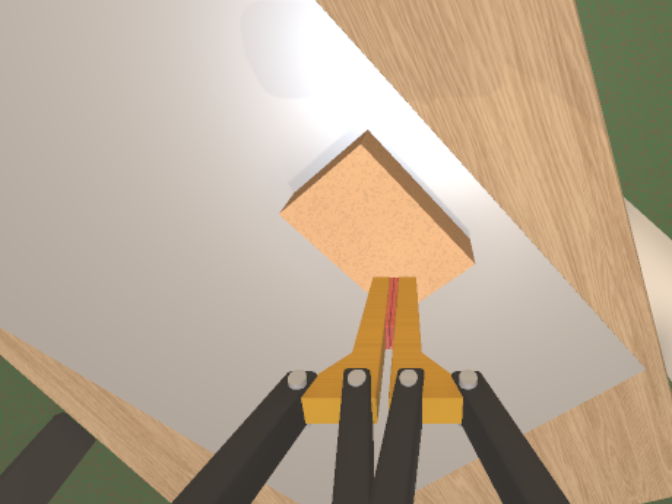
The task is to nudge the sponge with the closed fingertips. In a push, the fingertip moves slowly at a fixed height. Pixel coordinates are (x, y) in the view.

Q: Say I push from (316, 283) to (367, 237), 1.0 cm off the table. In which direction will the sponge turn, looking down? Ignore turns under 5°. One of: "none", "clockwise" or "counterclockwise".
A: none
